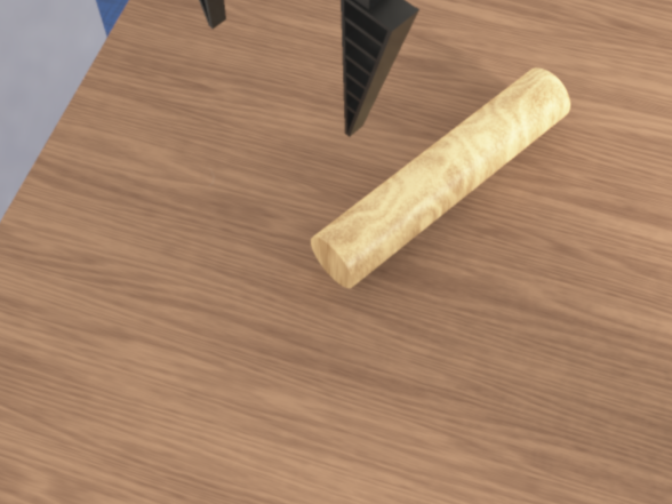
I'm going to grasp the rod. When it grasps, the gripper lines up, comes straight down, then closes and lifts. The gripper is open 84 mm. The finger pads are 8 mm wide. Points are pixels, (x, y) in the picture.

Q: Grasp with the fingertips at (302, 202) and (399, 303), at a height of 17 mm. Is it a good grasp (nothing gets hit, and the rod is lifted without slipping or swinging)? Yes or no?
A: Yes
